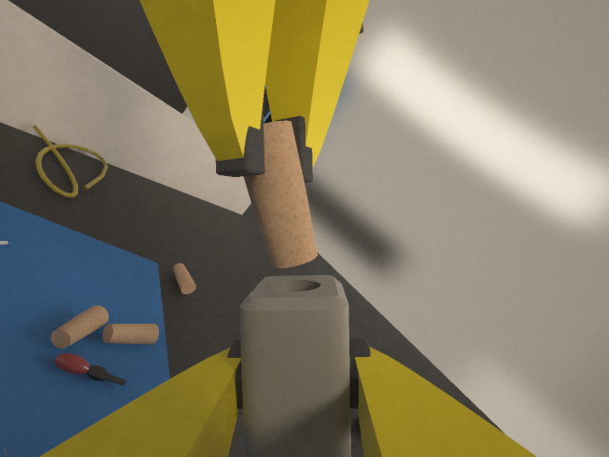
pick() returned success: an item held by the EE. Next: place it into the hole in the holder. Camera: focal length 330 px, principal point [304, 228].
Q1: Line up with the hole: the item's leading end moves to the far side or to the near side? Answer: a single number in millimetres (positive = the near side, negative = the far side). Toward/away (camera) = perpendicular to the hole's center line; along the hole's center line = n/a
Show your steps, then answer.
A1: Leading end at [295, 259], hole at [292, 285]
Gap along the axis ≈ 7.0 mm
Pushed straight in, it lands at [295, 284]
Its miss has a component of 1.1 px to the far side
Scale that way ≈ 0.75 px/mm
Offset = 1.1 / 0.75 = 1.5 mm
=> 1.5
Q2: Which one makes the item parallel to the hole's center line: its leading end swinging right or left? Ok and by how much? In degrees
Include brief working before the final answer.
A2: Leading end at [295, 259]
30 mm back along its center line: [268, 155]
If it were straight, that would be at [292, 154]
The difference has a component of 23.7 px left
At about 3.62 px/mm, that's 23.7 / 3.62 = 6.5 mm
Its tail end leans asin(6.5 / 30) = 13° that way, so its leading end points right
=> left, 13°
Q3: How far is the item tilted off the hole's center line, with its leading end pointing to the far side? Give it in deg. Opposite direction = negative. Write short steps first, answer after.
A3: If it were straight, the item would be seen about 82° from end-on
It's seen about 76° from end-on
Its tail end leans 82 - 76 = 6° to the near side, so its leading end points to the far side
=> 6
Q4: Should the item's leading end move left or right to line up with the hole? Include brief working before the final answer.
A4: Leading end at [295, 259], hole at [292, 285]
Gap along the axis ≈ 7.0 mm
Pushed straight in, it lands at [295, 284]
Its miss has a component of 2.9 px right
Scale that way ≈ 3.51 px/mm
Offset = 2.9 / 3.51 = 0.8 mm
=> left
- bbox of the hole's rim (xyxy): [264, 279, 320, 292]
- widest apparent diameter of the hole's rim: 56 px
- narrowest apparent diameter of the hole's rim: 12 px
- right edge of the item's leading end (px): [317, 254]
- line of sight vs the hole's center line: 78°
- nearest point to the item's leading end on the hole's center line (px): [292, 260]
